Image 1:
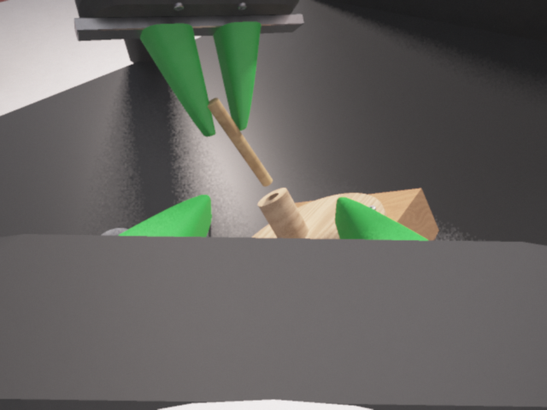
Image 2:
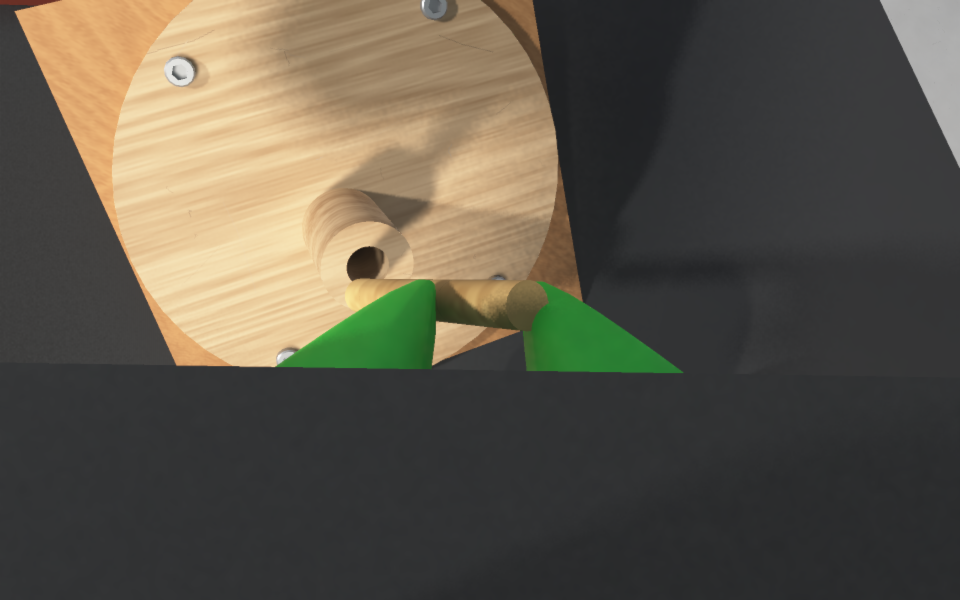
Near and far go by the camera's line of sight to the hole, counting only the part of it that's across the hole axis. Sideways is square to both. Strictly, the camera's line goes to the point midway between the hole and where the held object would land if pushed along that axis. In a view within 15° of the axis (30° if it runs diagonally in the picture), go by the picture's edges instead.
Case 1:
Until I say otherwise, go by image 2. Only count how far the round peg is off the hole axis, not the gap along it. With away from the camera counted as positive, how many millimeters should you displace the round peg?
-1.4 mm
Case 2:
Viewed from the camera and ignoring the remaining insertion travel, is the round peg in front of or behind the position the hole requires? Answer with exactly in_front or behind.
behind
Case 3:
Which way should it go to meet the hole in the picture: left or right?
Right
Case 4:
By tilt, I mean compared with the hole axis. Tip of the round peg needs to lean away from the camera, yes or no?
No
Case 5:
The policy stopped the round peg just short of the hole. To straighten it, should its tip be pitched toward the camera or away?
Its tip should be pitched toward the camera.
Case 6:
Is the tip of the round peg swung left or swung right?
It's swung left.
